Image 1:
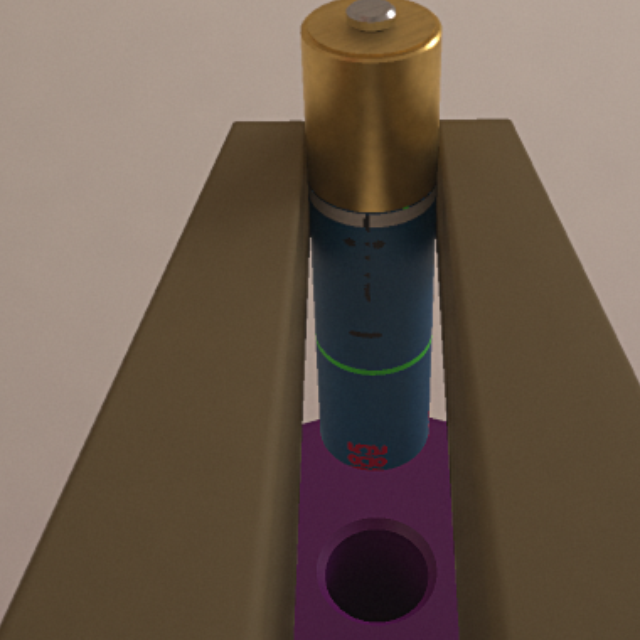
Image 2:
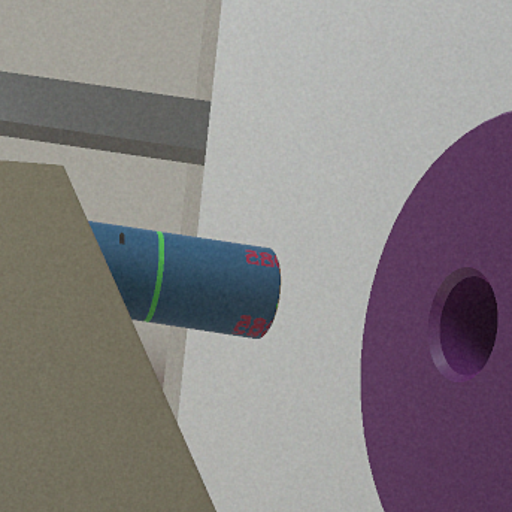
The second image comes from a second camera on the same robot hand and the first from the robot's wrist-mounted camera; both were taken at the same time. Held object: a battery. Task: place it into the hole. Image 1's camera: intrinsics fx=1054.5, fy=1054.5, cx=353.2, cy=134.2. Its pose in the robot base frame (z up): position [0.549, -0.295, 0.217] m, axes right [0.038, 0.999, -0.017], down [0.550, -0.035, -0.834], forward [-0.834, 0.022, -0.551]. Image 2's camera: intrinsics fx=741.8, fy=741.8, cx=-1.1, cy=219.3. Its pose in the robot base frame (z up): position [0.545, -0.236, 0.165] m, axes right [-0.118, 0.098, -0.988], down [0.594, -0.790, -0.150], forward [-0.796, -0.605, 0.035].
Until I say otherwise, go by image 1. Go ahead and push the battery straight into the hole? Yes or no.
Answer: Yes. It's lined up and straight, so slide it straight in.
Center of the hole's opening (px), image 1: [376, 569]
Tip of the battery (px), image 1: [374, 429]
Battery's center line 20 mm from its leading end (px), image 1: [373, 271]
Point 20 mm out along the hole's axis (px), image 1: [375, 444]
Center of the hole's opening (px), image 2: [460, 324]
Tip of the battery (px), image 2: [265, 293]
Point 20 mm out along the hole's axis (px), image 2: [282, 297]
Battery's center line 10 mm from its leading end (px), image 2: [178, 280]
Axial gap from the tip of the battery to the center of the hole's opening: 21.9 mm
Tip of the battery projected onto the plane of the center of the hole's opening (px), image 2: [459, 323]
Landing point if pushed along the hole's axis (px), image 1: [375, 567]

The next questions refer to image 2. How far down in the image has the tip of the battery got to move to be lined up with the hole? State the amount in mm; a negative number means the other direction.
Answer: +0.1
